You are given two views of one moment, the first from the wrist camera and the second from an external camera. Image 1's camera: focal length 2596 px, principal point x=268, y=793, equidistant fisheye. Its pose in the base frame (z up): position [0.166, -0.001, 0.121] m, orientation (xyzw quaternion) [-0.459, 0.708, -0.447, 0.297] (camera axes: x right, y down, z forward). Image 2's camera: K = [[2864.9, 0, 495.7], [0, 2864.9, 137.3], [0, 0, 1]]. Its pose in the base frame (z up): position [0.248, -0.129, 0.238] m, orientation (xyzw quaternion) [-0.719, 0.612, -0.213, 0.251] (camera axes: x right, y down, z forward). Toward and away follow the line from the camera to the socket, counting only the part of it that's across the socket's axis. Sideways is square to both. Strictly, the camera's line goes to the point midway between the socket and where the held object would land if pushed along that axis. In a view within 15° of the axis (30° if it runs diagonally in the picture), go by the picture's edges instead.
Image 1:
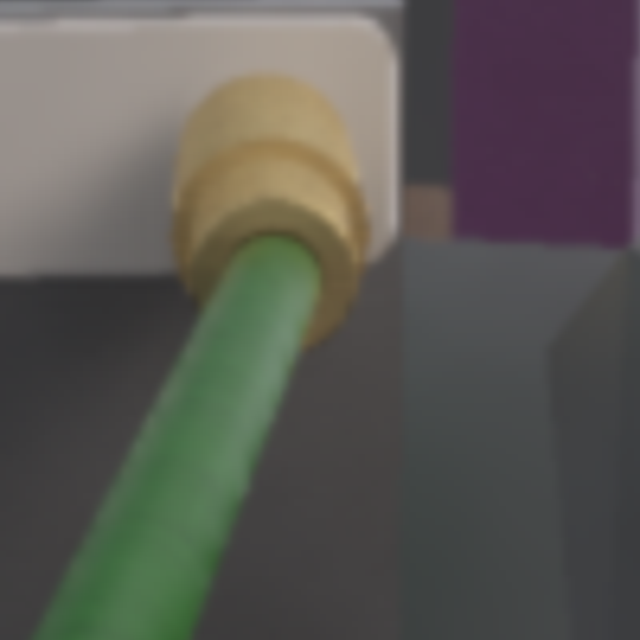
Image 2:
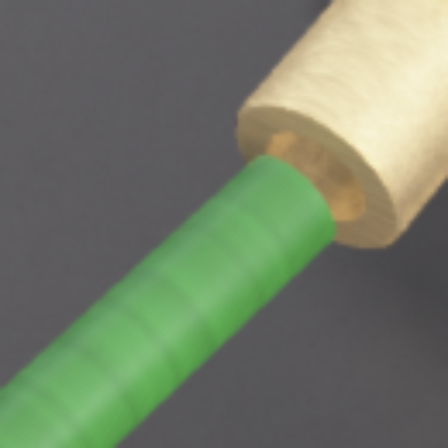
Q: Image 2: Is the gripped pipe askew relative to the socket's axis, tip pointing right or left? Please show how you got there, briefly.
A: Tip at x=293, y=199
20 mm back along its center line: x=110, y=369
If it were straight, that would be at x=137, y=386
The difference has a component of 31.4 px left
At about 13.78 px/mm, that's 31.4 / 13.78 = 2.3 mm
Its rear end leans asin(2.3 / 20) = 7° that way, so its tip points right
Answer: right

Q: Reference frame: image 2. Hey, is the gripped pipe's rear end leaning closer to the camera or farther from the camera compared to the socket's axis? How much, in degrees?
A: 4 deg farther
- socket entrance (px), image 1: x=274, y=277
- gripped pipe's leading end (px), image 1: x=273, y=282
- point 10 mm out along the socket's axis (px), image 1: x=276, y=304
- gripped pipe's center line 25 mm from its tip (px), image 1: x=239, y=357
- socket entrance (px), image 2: x=315, y=177
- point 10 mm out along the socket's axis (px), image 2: x=240, y=267
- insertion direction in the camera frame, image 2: [0.53, -0.66, 0.53]
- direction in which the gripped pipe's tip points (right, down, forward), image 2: [0.63, -0.61, 0.47]
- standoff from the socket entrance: 2.8 mm
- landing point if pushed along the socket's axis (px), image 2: x=314, y=174
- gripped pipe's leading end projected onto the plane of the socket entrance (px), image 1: x=272, y=274

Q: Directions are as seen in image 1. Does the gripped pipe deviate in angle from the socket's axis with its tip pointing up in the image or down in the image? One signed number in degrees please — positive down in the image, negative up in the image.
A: -1

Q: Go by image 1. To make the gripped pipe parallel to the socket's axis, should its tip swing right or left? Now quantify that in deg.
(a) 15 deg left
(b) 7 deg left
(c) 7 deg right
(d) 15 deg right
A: b
